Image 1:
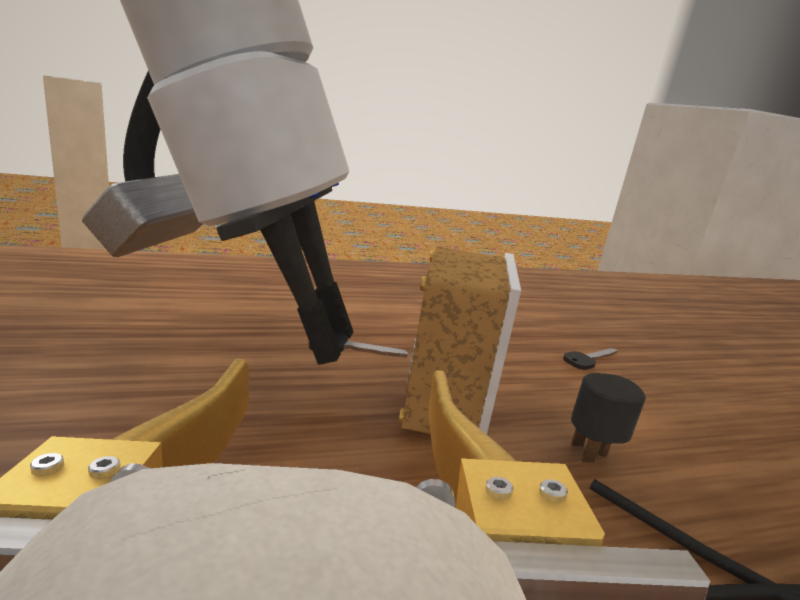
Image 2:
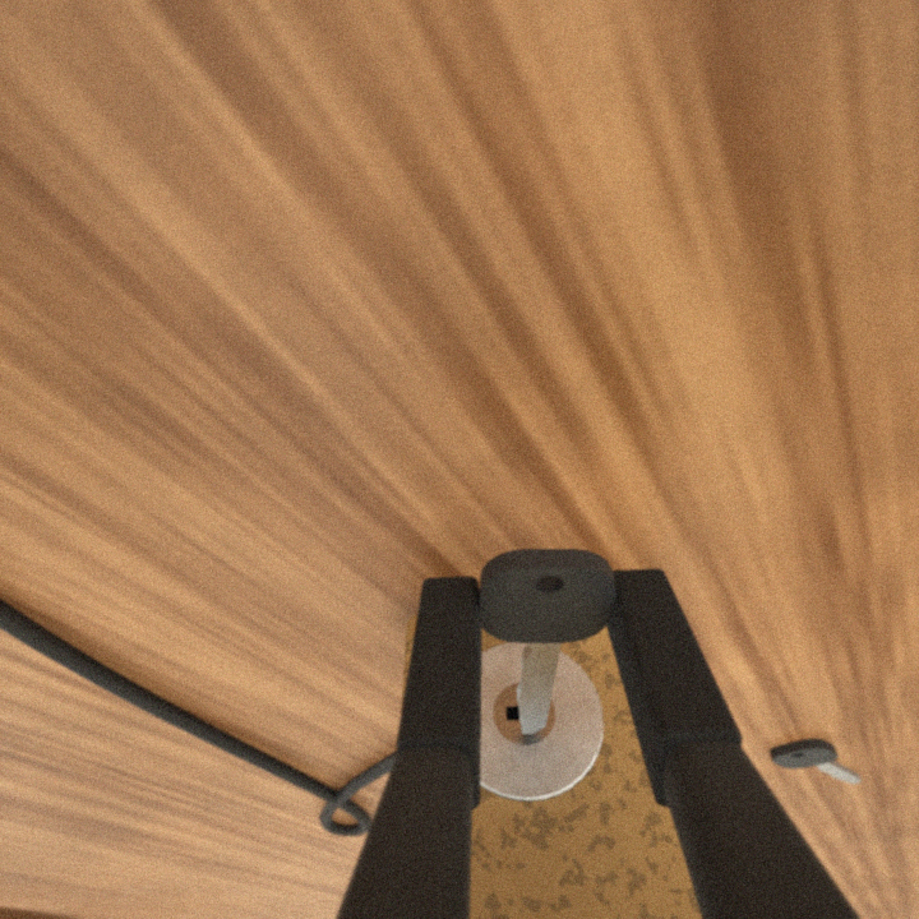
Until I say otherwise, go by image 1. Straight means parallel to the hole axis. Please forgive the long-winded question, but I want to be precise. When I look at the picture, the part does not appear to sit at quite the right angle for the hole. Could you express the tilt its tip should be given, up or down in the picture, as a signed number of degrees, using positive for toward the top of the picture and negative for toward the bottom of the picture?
-2°
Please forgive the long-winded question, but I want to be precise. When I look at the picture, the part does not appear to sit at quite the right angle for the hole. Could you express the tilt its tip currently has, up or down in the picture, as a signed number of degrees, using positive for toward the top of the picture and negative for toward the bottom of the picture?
+2°
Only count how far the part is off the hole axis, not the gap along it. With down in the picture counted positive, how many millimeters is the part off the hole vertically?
-4 mm
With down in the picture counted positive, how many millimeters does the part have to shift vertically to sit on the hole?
4 mm
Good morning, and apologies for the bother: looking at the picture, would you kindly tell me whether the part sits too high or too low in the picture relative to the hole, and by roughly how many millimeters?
Too high, by 4 mm
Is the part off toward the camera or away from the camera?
toward the camera
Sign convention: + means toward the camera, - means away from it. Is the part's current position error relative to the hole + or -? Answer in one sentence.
The error is +.
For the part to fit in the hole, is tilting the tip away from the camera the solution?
Yes
